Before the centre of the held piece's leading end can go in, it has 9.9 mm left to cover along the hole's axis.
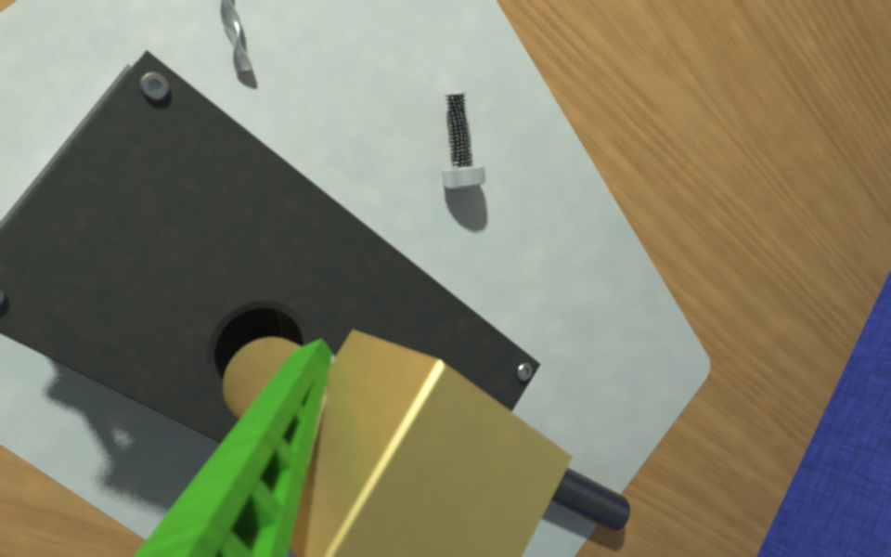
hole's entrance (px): [261, 352]
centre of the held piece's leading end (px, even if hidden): [266, 380]
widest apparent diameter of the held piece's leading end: 75 px
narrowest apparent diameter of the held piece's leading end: 66 px
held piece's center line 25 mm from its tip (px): [304, 406]
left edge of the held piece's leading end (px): [229, 386]
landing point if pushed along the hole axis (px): [255, 368]

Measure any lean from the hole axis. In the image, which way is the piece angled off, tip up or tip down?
Tip down

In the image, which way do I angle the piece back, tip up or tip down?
Tip up

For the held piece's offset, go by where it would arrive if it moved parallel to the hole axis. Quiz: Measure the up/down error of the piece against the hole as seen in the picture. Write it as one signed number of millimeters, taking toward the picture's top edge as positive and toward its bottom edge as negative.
-3.8 mm

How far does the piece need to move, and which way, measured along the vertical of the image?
3.8 mm toward the top

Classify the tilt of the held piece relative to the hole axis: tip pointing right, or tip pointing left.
left

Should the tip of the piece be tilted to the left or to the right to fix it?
The tip should be tilted to the right.
